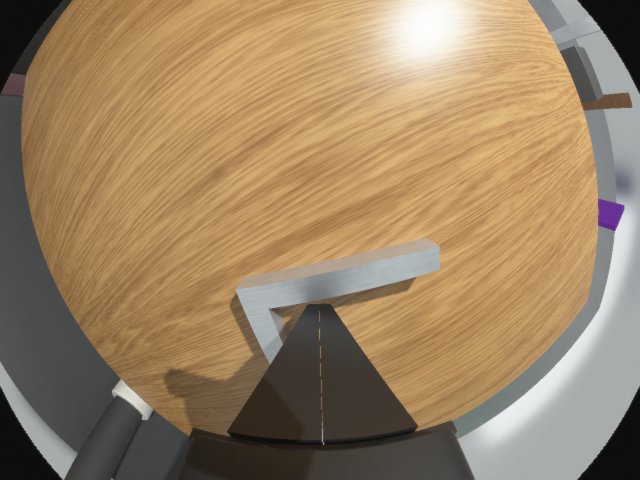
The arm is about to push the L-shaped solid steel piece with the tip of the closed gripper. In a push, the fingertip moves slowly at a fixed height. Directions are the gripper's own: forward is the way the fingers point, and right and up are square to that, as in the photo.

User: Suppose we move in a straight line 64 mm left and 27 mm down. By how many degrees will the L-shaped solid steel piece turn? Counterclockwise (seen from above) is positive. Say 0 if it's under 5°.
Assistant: 0

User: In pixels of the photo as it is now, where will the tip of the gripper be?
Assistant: (238, 332)

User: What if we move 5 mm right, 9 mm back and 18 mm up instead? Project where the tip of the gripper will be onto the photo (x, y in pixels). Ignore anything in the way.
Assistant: (325, 288)

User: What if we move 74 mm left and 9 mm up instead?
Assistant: (217, 294)

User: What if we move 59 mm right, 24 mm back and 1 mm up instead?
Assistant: (411, 318)

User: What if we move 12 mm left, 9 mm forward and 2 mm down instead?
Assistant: (303, 302)

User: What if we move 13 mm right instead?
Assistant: (337, 305)
